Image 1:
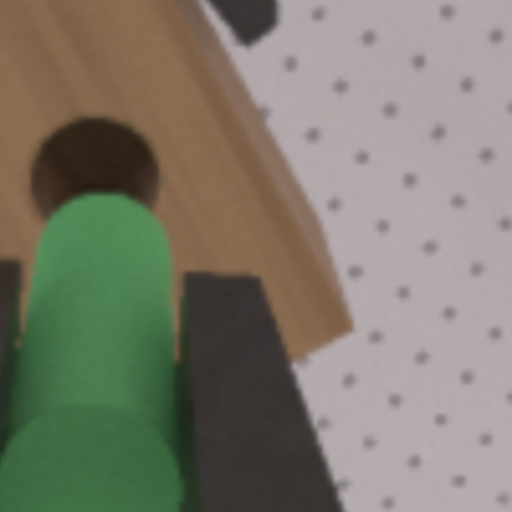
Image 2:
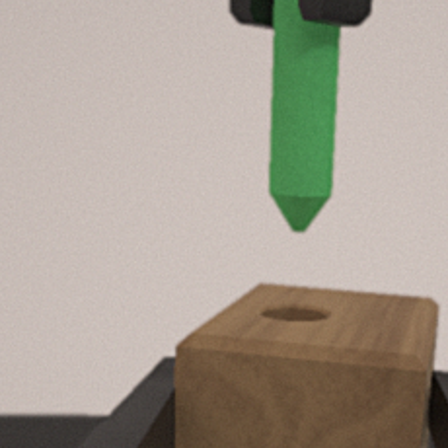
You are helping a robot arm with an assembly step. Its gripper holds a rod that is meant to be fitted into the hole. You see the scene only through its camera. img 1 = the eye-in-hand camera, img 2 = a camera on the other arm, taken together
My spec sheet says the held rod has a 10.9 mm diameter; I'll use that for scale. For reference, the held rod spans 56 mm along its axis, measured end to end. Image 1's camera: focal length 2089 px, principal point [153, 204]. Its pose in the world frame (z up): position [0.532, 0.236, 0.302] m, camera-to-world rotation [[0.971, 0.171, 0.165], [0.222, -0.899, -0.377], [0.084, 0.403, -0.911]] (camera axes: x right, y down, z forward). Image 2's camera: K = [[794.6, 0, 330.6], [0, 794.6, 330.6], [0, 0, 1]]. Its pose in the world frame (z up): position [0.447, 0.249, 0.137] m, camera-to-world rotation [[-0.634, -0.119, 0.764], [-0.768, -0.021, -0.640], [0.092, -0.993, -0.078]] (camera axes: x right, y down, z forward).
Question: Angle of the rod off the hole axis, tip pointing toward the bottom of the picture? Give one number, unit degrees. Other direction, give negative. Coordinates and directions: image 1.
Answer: 0.0

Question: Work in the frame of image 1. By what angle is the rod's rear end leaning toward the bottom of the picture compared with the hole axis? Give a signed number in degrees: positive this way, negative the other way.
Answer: 0.0

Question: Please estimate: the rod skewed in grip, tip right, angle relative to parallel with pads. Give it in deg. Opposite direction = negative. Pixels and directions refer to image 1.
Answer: 0.0

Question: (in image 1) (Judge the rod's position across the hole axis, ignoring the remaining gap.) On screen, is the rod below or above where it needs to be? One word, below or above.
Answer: below

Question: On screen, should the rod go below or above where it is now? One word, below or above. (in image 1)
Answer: above

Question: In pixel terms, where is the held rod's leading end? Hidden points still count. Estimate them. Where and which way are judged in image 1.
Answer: [105, 237]

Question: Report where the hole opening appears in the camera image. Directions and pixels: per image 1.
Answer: [95, 182]

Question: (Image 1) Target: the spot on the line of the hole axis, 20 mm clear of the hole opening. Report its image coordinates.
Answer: [89, 241]

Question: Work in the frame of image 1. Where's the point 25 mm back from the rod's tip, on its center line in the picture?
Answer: [98, 328]

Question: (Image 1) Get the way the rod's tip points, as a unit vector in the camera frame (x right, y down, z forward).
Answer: [-0.01, -0.25, 0.97]

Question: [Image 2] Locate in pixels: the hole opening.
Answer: [295, 312]

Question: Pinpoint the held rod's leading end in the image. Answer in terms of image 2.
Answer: [298, 231]

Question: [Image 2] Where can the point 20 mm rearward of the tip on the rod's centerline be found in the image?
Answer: [303, 111]

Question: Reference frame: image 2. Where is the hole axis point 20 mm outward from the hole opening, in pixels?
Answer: [299, 196]

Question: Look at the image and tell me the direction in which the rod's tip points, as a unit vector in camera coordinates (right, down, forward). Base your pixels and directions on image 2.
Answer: [-0.05, 0.97, 0.25]

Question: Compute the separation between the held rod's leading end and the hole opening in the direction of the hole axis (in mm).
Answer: 14 mm

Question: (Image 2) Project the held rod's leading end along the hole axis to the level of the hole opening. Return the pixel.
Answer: [295, 310]

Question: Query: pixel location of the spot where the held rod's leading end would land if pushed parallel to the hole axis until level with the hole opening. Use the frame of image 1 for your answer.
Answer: [107, 197]
